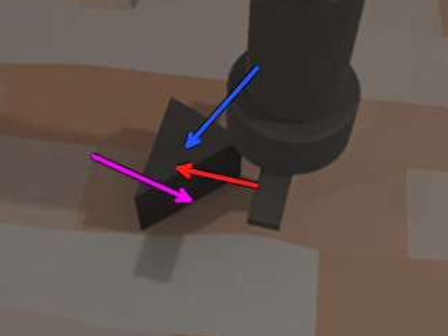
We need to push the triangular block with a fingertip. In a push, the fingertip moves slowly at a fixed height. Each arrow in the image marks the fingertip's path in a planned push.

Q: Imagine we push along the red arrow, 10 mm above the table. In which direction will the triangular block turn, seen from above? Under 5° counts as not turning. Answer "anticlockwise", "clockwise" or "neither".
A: anticlockwise
